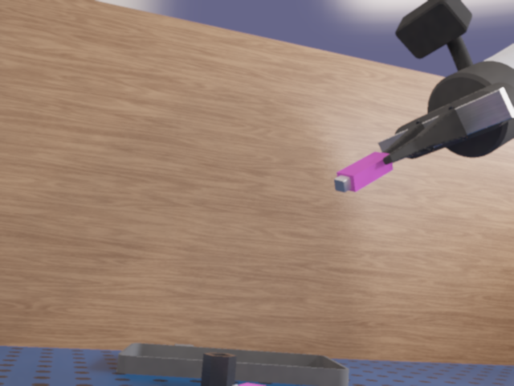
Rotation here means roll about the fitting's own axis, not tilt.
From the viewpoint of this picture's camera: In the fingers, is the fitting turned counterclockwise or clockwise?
Clockwise

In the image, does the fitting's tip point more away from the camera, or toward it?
Toward

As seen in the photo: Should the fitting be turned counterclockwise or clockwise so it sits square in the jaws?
Counterclockwise
